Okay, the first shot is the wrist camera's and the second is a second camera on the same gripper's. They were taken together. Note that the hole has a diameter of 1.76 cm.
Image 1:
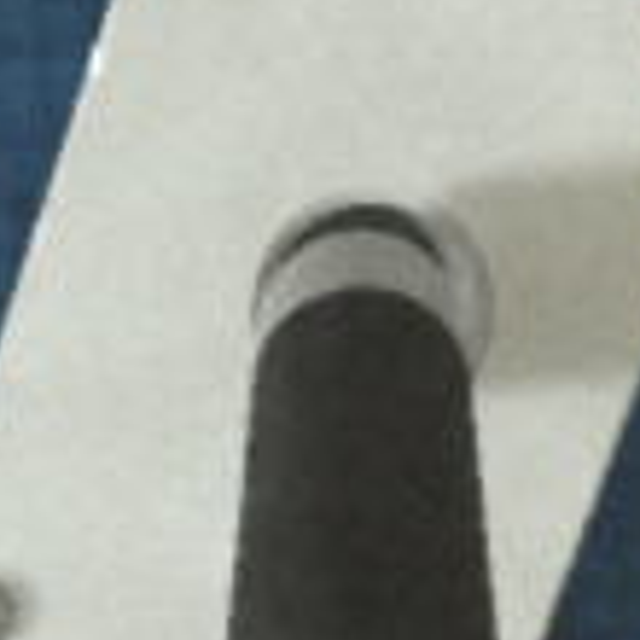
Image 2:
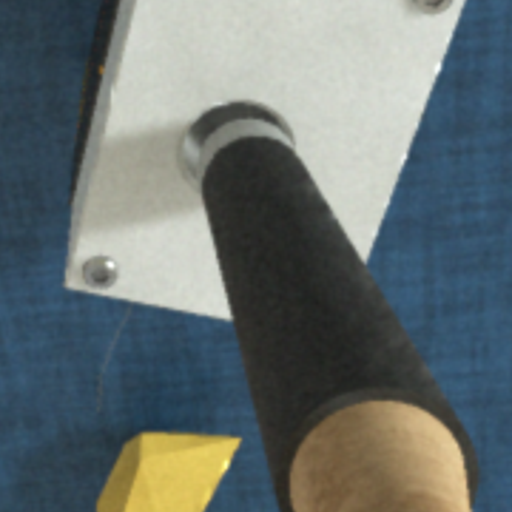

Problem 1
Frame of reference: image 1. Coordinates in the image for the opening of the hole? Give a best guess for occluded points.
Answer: (373, 312)
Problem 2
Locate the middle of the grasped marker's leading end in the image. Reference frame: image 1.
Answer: (361, 328)
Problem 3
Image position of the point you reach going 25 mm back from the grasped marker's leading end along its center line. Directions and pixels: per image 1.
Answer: (361, 441)
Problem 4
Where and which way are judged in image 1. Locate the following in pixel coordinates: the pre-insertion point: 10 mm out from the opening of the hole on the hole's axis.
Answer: (382, 318)
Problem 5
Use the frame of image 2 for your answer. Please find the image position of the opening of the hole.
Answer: (236, 153)
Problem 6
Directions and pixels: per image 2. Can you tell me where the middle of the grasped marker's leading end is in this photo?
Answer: (246, 167)
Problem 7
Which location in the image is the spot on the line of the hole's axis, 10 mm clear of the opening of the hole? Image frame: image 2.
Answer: (239, 182)
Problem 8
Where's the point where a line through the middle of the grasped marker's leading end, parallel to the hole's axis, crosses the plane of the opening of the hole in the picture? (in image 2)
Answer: (244, 147)
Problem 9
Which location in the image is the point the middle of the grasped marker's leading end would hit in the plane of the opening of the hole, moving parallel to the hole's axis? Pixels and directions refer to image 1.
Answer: (355, 324)
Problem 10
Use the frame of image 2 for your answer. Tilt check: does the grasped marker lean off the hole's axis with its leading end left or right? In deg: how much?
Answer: 4 degrees left
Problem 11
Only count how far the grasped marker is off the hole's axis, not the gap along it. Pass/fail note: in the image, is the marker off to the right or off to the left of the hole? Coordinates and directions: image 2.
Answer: Off to the right
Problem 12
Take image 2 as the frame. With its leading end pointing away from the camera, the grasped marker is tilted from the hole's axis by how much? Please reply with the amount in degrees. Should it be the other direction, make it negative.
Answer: 15
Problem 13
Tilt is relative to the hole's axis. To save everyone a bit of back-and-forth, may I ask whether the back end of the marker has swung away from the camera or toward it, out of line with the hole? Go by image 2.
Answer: Toward
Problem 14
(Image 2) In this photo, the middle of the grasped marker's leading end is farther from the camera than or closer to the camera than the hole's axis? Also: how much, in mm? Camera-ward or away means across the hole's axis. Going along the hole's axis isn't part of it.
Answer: 0.9 mm closer
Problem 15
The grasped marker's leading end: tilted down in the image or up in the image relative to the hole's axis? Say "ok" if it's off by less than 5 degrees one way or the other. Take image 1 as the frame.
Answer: up
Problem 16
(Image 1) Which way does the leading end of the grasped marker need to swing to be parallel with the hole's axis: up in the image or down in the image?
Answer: down
